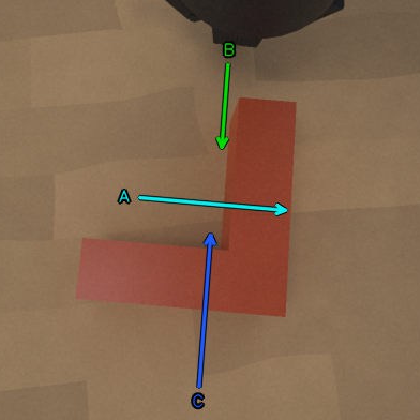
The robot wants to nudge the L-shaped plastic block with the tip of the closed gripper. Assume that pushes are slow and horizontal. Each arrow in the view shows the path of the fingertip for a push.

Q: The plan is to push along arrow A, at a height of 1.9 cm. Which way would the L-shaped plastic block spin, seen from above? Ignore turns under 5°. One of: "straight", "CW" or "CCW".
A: CW
